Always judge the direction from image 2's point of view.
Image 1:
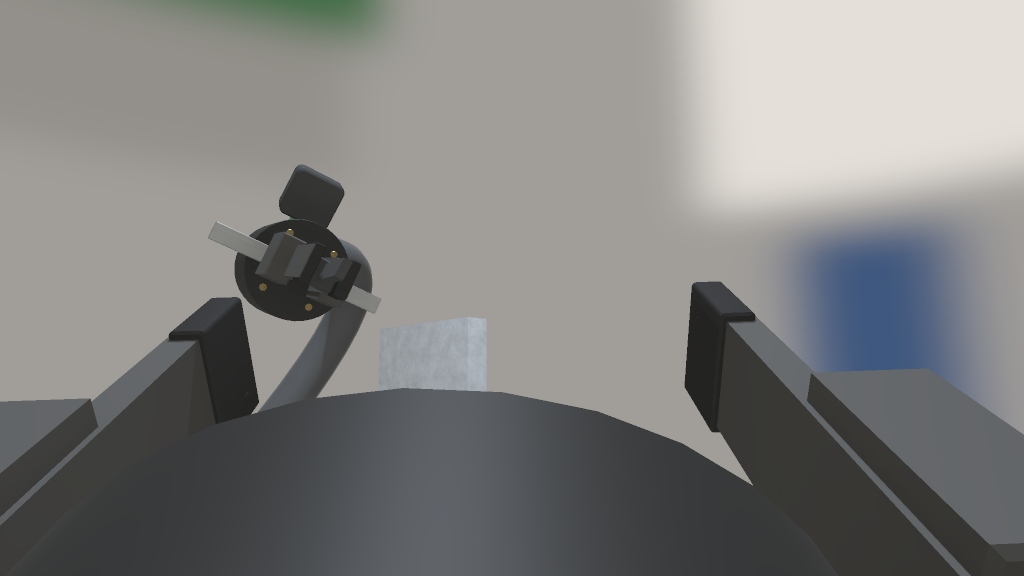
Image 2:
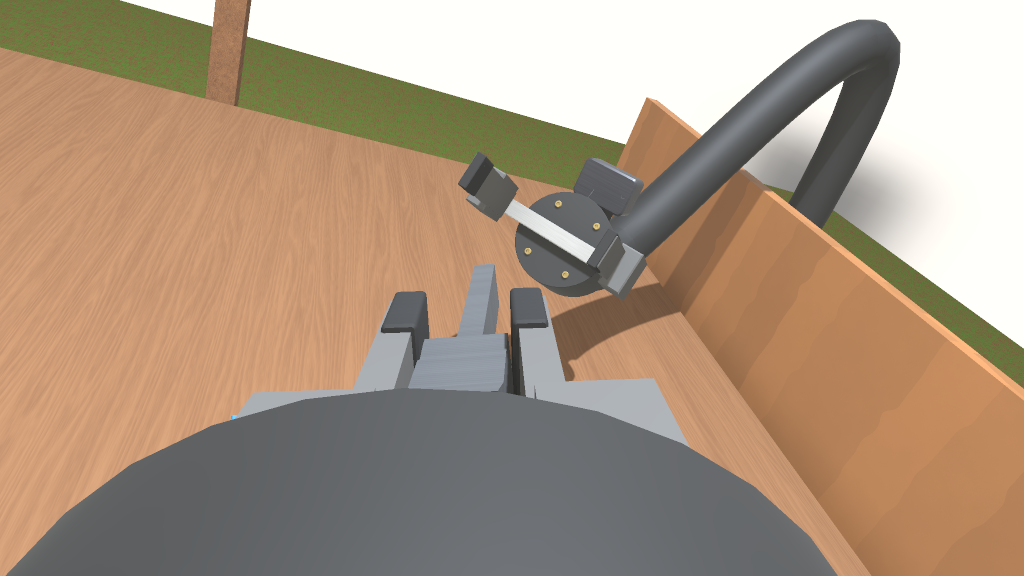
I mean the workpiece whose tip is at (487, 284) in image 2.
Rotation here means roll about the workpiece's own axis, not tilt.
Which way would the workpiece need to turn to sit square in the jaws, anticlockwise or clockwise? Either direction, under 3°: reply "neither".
Clockwise
